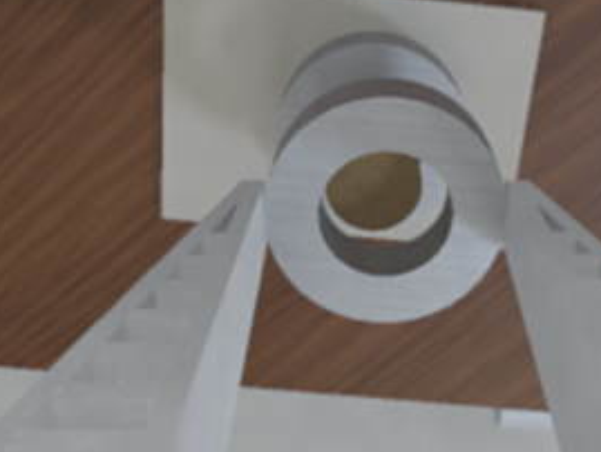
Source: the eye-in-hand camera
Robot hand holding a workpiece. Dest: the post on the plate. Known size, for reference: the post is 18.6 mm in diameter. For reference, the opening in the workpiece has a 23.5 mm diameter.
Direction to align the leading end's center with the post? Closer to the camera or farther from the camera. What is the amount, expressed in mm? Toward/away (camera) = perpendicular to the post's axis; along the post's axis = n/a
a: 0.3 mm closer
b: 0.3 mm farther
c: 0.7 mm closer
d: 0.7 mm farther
d

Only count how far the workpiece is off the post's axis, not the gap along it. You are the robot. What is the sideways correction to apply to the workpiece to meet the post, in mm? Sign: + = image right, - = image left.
-2.0 mm

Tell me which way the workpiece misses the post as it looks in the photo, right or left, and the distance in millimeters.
Right, 2.0 millimeters

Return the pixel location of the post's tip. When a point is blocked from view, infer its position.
(373, 186)

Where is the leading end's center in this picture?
(384, 188)

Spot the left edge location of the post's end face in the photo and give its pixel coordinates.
(324, 188)

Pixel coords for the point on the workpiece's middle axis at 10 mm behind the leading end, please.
(385, 208)

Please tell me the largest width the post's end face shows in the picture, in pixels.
98 px

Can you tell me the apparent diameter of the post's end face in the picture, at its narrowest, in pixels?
91 px

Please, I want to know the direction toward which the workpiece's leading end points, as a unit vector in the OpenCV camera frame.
[-0.01, -0.41, 0.91]

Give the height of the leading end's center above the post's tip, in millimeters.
3.1 mm

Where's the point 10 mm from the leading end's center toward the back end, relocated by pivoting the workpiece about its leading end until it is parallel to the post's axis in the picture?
(385, 209)

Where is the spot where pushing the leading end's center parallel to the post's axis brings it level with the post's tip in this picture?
(383, 182)
